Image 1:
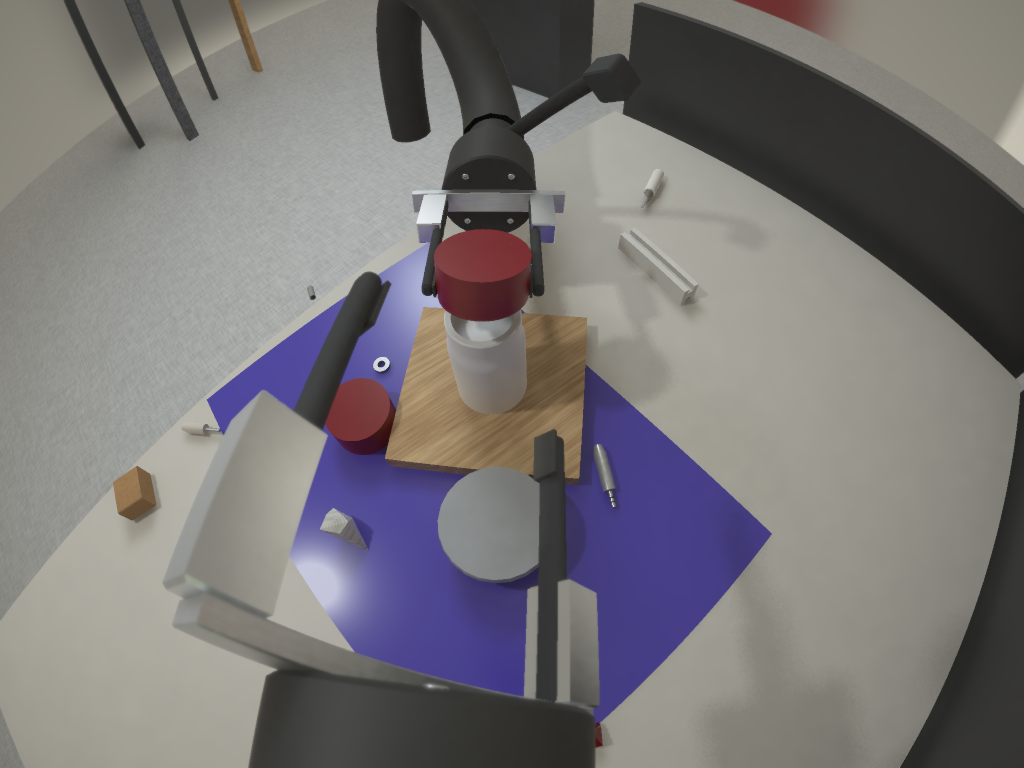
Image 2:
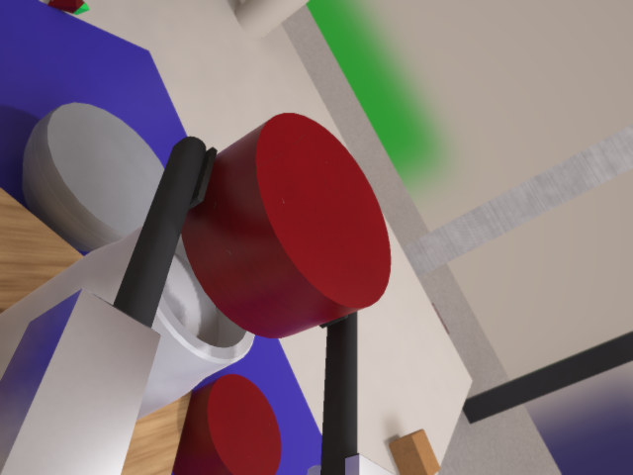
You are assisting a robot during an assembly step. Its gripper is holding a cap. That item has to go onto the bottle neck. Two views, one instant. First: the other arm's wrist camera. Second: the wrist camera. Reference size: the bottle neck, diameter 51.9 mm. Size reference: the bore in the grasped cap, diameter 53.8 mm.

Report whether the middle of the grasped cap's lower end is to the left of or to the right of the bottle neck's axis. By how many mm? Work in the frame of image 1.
Right, 2.5 mm

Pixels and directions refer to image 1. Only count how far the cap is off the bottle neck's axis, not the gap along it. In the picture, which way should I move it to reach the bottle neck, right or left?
left

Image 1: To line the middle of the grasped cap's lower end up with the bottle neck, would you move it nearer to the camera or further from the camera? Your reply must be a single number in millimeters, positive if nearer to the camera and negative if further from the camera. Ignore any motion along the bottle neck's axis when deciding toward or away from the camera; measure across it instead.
-0.4

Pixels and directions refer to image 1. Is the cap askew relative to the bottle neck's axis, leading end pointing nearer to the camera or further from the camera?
Nearer

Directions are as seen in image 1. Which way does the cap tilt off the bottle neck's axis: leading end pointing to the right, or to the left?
Left

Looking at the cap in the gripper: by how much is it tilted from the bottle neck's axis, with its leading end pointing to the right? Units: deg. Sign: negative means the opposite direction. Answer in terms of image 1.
-5

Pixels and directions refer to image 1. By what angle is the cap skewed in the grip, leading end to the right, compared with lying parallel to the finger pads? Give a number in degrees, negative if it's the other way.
-1

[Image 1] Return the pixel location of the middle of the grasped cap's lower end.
(483, 292)

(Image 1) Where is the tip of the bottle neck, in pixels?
(482, 315)

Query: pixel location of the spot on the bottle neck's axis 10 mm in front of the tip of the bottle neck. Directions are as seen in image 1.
(481, 305)

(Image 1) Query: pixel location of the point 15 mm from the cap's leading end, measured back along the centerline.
(482, 272)

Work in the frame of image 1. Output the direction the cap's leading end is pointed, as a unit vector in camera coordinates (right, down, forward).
[-0.03, 0.66, 0.75]

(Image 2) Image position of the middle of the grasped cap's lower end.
(256, 245)

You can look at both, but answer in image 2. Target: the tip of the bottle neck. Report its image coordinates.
(204, 284)

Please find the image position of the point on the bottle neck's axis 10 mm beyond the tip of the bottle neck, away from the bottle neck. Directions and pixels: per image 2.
(228, 270)

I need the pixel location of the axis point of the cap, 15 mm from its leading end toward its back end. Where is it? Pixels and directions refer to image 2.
(294, 226)

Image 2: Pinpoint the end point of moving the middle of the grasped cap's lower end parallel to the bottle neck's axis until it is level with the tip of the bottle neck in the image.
(199, 279)

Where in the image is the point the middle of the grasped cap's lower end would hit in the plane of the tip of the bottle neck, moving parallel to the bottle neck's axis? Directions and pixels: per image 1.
(486, 315)
